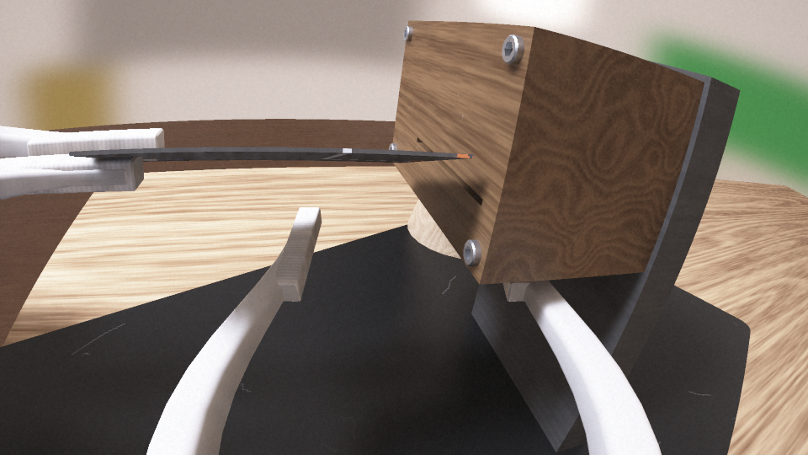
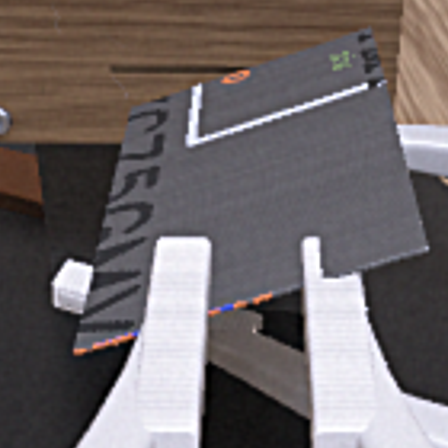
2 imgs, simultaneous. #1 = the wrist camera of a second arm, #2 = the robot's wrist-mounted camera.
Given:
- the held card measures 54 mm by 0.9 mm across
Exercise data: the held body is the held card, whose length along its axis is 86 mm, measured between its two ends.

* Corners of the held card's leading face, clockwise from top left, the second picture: (137, 105), (364, 28), (365, 32), (138, 109)
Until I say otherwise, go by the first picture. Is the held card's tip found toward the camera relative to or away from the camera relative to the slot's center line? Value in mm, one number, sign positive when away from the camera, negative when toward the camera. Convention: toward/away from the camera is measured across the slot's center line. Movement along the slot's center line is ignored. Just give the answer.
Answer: -3
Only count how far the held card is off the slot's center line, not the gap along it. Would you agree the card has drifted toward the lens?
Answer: Yes
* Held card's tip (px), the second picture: (249, 70)
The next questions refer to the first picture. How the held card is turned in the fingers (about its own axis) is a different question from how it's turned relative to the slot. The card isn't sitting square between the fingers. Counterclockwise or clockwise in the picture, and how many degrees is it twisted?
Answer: Counterclockwise, 20°
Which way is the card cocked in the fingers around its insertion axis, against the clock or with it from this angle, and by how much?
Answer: Against the clock, 20°
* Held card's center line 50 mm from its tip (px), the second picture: (247, 183)
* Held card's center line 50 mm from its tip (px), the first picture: (244, 155)
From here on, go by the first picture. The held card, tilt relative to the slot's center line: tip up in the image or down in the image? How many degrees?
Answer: 0 deg
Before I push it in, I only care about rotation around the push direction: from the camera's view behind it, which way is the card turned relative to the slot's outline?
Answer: Counterclockwise
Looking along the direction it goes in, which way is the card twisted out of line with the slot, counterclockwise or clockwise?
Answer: It's twisted 20° counterclockwise out of line.
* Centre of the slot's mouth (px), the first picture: (443, 164)
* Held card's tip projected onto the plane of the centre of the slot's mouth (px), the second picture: (249, 60)
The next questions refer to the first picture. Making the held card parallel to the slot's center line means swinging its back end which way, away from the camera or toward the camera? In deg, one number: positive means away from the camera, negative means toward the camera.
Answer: 1
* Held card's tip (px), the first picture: (430, 159)
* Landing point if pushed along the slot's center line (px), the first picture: (448, 160)
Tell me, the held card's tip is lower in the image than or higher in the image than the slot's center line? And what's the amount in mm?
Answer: Higher, 1 mm
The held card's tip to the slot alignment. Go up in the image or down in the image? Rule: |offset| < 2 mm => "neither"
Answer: neither
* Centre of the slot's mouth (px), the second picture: (236, 70)
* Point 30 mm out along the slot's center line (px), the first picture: (339, 160)
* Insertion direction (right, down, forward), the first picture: [0.96, 0.00, 0.28]
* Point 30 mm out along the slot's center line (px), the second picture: (230, 130)
